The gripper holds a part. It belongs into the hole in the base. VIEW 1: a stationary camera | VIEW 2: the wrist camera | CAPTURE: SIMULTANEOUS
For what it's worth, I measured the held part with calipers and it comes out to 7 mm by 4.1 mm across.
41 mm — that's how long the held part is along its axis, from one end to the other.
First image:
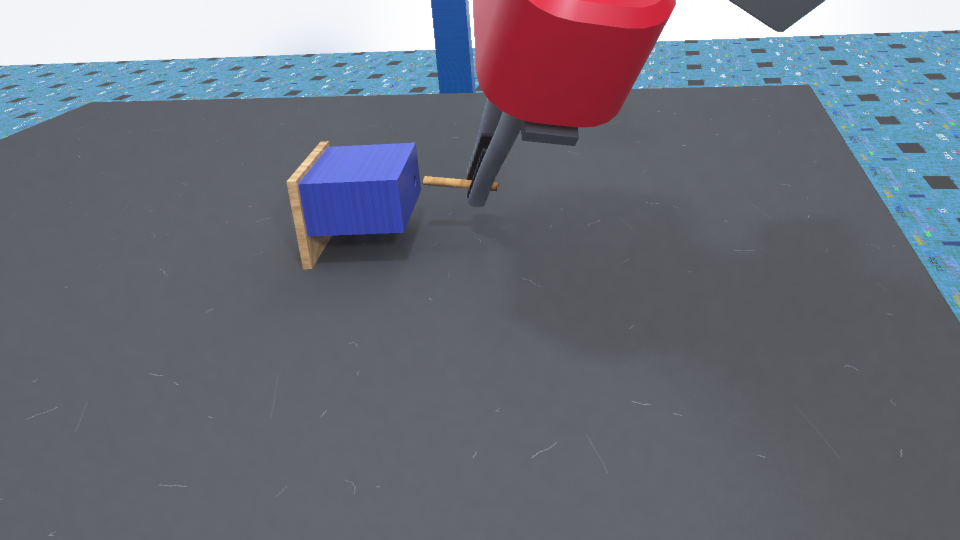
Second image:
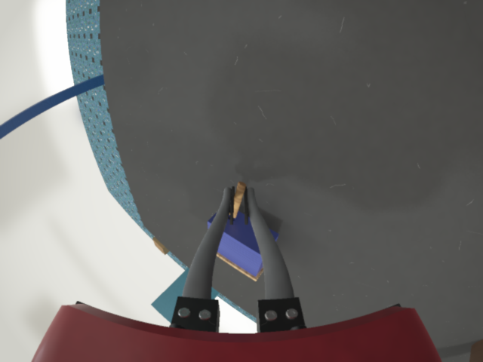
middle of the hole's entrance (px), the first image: (415, 180)
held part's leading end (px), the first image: (423, 180)
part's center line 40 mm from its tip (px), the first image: (495, 186)
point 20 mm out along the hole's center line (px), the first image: (450, 179)
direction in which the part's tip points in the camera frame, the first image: [-0.98, -0.10, 0.15]
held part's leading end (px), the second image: (232, 215)
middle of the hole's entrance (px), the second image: (231, 218)
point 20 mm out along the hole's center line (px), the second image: (232, 204)
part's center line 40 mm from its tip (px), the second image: (242, 184)
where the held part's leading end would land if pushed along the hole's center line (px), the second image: (232, 219)
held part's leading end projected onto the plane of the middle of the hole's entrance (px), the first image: (414, 180)
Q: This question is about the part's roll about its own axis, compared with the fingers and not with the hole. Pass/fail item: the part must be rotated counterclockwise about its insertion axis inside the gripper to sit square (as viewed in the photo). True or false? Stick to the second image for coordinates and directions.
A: True
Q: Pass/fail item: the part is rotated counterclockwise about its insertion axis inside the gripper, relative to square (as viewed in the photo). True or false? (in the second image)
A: False
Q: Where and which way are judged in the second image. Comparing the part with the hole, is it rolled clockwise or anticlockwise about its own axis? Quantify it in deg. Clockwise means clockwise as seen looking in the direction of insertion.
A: Unclear from this view: probably between 13.0 degrees clockwise and 17.0 degrees anticlockwise. I'd look again from closer, or from another side.
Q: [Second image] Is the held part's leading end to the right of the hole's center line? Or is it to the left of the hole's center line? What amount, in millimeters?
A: right, 1 mm
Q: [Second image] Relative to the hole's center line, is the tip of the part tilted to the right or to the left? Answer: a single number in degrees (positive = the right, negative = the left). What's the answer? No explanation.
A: -8.3
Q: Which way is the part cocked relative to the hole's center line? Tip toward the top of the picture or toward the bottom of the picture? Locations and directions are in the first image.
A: up
